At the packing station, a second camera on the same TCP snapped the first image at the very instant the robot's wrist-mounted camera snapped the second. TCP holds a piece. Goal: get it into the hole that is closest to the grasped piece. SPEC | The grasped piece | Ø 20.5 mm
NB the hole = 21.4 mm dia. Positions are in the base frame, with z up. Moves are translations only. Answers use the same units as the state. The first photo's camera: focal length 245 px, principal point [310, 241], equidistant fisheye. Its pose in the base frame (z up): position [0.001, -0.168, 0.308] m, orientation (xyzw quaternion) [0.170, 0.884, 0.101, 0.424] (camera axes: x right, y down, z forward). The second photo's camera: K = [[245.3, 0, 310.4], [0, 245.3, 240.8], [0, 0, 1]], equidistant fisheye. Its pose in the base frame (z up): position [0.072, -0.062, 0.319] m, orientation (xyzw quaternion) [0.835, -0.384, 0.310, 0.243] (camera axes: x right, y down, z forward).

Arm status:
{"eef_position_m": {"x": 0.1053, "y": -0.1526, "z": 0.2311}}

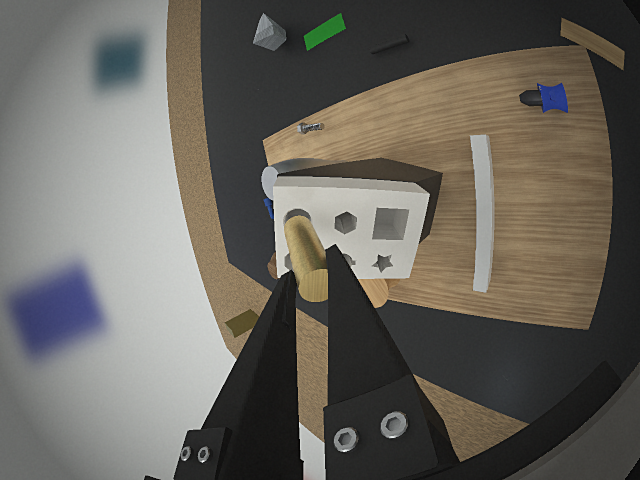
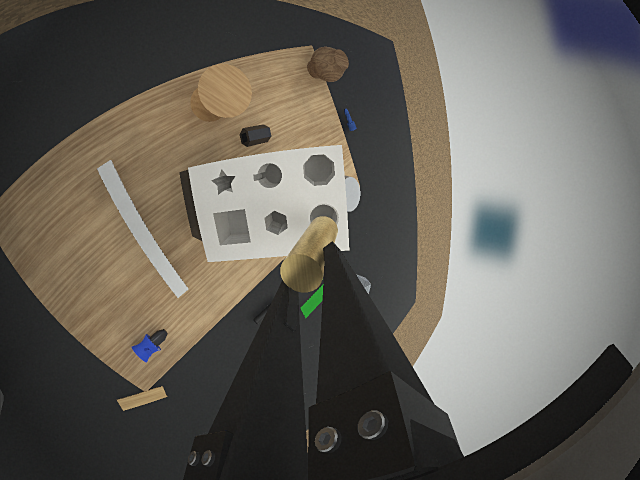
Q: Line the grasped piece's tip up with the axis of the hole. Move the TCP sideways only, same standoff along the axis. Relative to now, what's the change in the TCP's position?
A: {"x": 0.0027, "y": 0.0025, "z": 0.0007}

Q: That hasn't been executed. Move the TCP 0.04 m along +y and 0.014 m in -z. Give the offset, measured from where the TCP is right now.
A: {"x": 0.0000, "y": 0.0400, "z": -0.0140}
